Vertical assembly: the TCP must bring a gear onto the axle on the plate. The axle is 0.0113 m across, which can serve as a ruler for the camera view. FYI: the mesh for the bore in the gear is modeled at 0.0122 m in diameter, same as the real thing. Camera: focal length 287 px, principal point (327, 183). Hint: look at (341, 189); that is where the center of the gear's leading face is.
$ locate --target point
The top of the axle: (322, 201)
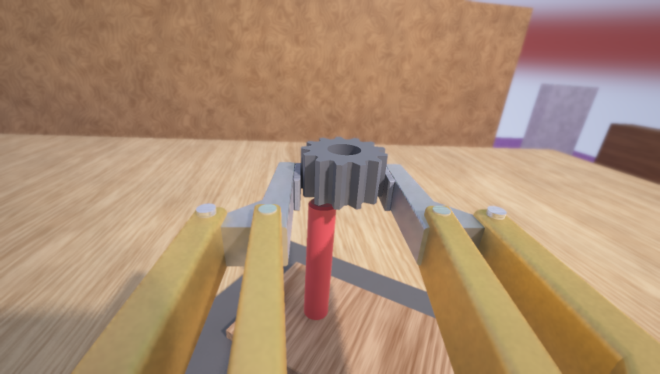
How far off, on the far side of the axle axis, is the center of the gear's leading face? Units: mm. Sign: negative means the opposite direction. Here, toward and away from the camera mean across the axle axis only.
-1.3
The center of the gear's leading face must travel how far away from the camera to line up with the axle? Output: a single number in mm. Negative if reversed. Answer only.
1.3
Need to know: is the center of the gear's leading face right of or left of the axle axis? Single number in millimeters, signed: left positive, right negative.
-6.9
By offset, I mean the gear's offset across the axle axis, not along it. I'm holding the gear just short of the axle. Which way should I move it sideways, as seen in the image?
Left.
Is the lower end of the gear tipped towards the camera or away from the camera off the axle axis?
Away
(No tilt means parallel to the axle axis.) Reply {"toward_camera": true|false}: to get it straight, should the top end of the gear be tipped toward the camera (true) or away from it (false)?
{"toward_camera": false}
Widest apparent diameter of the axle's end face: 24 px
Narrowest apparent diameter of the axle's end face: 10 px
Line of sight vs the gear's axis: 63 degrees
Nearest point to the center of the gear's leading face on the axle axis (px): (323, 186)
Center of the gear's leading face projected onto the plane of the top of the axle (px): (340, 204)
